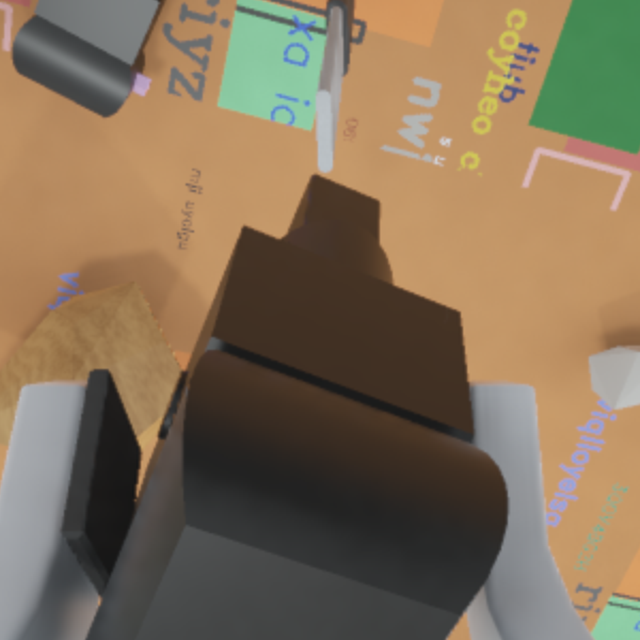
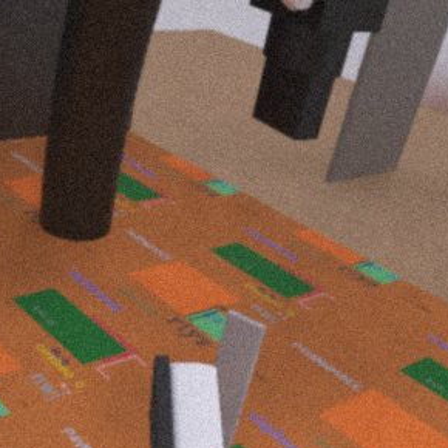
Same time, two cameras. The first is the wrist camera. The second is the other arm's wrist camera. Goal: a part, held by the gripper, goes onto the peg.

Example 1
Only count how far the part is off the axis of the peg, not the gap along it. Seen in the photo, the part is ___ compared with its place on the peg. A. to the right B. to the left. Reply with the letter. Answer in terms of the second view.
B
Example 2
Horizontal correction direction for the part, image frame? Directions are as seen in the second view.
right
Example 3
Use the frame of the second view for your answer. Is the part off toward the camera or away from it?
away
